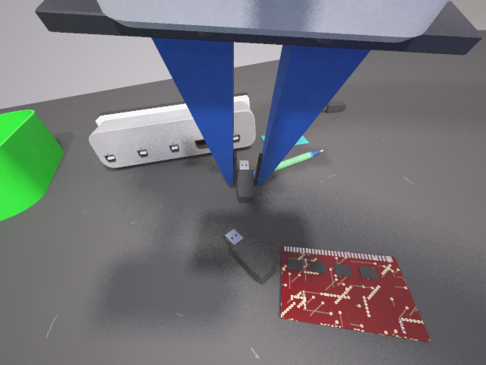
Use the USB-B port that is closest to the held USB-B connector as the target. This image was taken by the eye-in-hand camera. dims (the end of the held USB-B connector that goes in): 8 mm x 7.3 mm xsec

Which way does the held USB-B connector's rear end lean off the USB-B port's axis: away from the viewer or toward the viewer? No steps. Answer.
Away
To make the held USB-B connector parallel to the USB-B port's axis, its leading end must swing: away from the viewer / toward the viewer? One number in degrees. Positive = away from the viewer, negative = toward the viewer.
+16
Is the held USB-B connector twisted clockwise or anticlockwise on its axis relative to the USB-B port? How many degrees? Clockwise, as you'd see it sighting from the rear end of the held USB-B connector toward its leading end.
Unclear from this view: somewhere between 31 degrees clockwise and 6 degrees anticlockwise. I'd look again from closer, or from another side.
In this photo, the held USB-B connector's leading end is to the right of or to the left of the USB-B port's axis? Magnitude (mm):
0 mm
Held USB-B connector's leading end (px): (243, 162)
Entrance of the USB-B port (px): (235, 138)
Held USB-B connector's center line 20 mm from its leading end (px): (244, 180)
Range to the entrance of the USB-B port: 23.4 cm
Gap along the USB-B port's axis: 50 mm
